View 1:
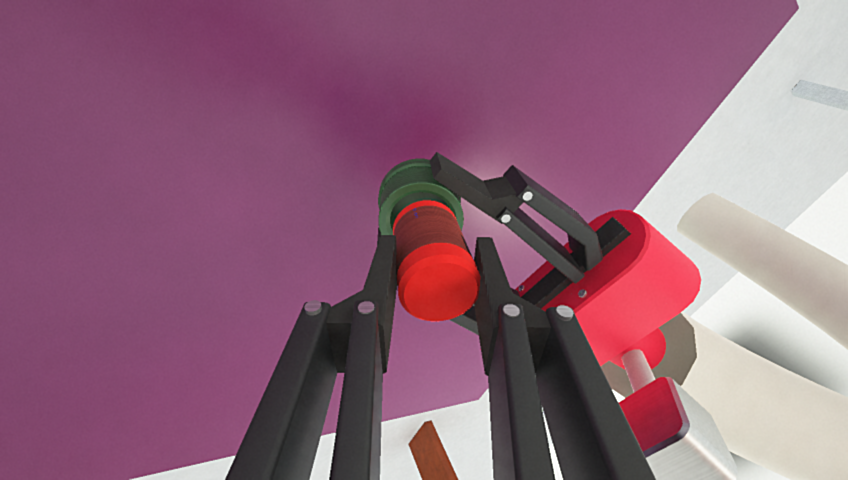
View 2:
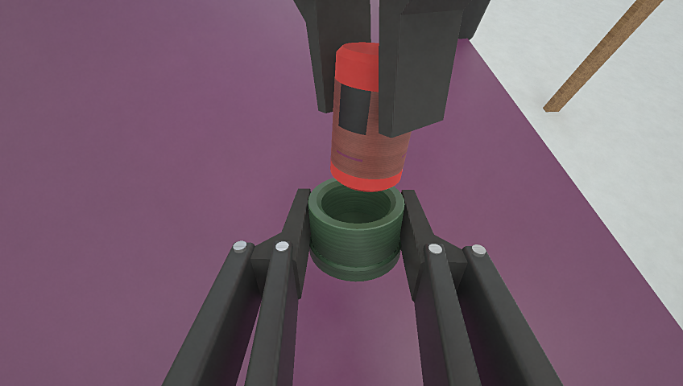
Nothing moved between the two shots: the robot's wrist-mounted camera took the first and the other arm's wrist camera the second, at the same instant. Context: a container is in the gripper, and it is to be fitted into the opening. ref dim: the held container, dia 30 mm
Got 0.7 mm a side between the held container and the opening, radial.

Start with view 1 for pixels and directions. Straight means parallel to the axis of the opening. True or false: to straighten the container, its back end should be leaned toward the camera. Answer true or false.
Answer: false
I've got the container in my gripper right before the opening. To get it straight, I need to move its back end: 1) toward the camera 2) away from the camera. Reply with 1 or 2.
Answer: 2
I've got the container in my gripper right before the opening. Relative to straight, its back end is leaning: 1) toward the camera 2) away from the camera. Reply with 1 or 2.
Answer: 1
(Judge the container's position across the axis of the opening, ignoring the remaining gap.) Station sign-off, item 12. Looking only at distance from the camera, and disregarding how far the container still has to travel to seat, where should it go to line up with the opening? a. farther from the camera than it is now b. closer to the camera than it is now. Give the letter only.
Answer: a
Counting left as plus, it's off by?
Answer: -1 mm
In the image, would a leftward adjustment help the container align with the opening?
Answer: Yes
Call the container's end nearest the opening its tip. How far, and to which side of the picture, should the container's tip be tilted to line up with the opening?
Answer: 4° to the right
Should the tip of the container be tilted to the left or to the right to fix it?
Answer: The tip should be tilted to the right.
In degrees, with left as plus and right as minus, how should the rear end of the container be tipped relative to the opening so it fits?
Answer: +4°
